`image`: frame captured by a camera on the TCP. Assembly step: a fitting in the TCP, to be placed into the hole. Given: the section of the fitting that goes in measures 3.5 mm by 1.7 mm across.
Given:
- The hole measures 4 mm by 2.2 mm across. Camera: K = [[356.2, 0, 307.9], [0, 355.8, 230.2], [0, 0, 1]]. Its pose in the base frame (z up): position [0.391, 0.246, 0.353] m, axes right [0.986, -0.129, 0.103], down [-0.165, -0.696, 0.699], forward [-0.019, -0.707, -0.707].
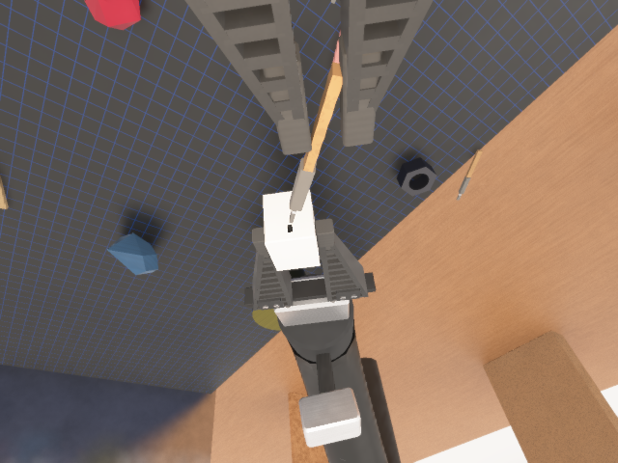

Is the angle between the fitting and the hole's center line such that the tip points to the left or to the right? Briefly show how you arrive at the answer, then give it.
Tip at (291, 219)
50 mm back along its center line: (316, 140)
If it were straight, that would be at (269, 142)
The difference has a component of 45.3 px to the right
At about 3.06 px/mm, that's 45.3 / 3.06 = 14.8 mm
Its rear end leans asin(14.8 / 50) = 17° that way, so its tip points to the left
Final answer: left

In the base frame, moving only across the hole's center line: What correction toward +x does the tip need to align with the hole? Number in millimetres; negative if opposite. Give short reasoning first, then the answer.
Move to the right ≈ -1.6 mm, along [0.99, 0.04, -0.12]
Move away from the viewer ≈ 1.6 mm, along [-0.13, 0.28, -0.95]
x: -1.6 × 0.99 + 1.6 × -0.13 = -1.8 mm
Final answer: -1.8

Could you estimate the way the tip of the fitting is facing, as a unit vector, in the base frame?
[-0.30, -0.91, -0.27]

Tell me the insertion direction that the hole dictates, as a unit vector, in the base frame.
[0.00, -0.96, -0.28]

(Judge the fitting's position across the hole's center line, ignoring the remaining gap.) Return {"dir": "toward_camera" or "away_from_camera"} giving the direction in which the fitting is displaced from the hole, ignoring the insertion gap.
{"dir": "toward_camera"}

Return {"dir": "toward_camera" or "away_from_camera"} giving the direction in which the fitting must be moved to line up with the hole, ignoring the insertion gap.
{"dir": "away_from_camera"}

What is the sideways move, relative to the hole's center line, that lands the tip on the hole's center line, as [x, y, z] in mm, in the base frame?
[-1.8, 0.4, -1.4]

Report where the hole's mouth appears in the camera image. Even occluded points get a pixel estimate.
(289, 228)

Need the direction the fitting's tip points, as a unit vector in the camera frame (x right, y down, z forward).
[-0.20, 0.50, 0.84]

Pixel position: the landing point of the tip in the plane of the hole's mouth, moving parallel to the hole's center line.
(294, 230)

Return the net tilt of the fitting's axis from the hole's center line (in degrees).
17°
